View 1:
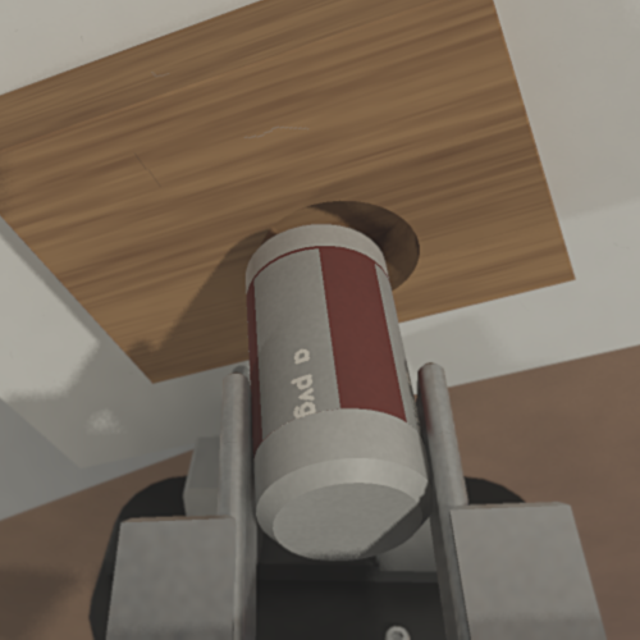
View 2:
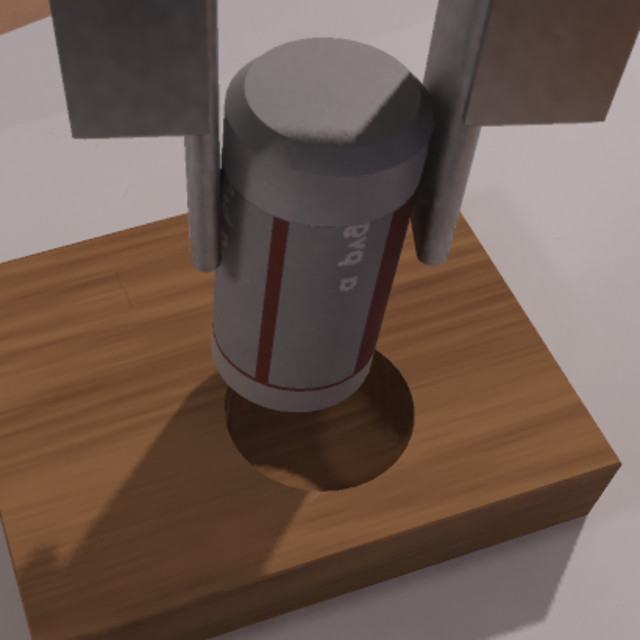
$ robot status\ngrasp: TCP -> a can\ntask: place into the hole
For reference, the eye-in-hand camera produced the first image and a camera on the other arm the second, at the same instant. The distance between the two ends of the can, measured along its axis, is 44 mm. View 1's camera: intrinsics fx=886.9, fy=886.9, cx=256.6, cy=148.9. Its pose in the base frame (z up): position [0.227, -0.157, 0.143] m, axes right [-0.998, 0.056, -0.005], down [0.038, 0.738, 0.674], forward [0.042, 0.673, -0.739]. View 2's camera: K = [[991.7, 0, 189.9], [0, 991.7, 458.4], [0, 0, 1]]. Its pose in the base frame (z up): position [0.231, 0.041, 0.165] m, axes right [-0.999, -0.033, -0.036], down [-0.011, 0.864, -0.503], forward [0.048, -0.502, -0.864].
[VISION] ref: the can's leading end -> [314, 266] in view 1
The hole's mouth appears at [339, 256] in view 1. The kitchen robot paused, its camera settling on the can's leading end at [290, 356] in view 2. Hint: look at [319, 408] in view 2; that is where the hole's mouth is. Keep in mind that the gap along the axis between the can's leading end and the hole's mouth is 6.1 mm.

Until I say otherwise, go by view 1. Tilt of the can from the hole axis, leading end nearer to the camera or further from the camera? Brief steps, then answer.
If it were straight, the can would be seen about 50° from end-on
It's seen about 47° from end-on
Its back end leans 50 - 47 = 3° nearer to the camera, so its leading end points further from the camera
Answer: further
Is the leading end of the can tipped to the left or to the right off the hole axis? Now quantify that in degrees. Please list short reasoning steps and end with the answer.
Leading end at [314, 266]
30 mm back along its center line: [334, 424]
If it were straight, that would be at [323, 432]
The difference has a component of 11.7 px to the right
At about 7.23 px/mm, that's 11.7 / 7.23 = 1.6 mm
Its back end leans asin(1.6 / 30) = 3° that way, so its leading end points to the left
Answer: 3 degrees left
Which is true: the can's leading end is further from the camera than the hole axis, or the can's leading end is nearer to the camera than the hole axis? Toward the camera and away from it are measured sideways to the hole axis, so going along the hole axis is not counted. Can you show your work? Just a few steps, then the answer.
View 1: leading end at [314, 266], hole at [339, 256]
View 2: leading end at [290, 356], hole at [319, 408]
Let g be the gap along the axis, d the offset away from view 1's camera, and s the offset to the right in view 1
s ≈ -4.2 mm
In view 1 it looks 1.3 mm out along the axis: 0.76 g + 0.65 d + 0.01 s = 1.3
In view 2 it looks 6.8 mm out along the axis: 0.55 g - 0.82 d + 0.16 s = 6.8
Solving: g = 6.1 mm, d = -5.0 mm
Answer: nearer
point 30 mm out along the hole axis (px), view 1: [351, 411]
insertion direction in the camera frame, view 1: [0.01, -0.67, 0.74]
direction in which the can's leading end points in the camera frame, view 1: [-0.04, -0.62, 0.78]
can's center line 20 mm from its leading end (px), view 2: [306, 255]
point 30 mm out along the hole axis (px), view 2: [338, 271]
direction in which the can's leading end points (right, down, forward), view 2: [-0.02, 0.55, 0.83]
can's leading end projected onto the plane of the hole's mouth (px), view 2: [288, 380]
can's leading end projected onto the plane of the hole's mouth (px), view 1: [313, 238]
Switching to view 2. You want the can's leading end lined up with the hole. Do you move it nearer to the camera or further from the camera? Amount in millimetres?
4.3 mm nearer
